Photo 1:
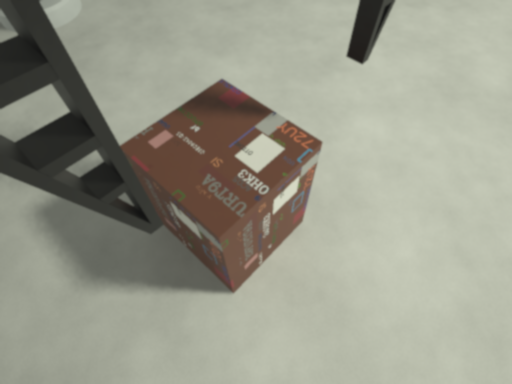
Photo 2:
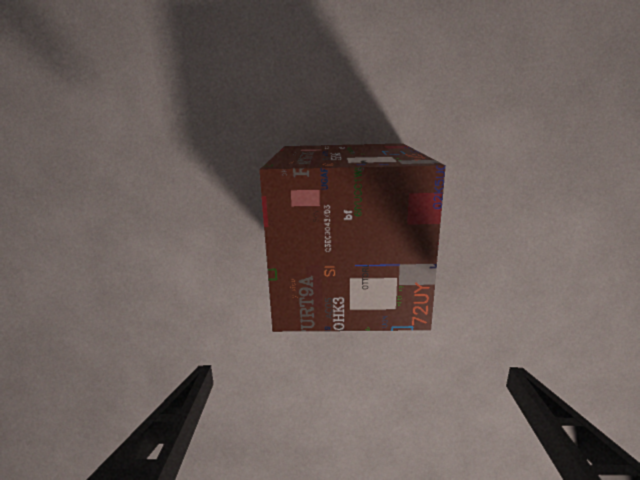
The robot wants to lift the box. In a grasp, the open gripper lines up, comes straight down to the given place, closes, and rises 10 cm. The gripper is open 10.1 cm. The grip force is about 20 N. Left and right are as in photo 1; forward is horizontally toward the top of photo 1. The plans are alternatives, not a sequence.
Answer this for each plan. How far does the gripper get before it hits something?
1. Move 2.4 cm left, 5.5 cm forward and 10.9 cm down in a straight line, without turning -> About 8.4 cm
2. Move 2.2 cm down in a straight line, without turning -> All the way
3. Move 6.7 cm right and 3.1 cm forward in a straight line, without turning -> All the way
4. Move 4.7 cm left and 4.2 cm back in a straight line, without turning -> All the way
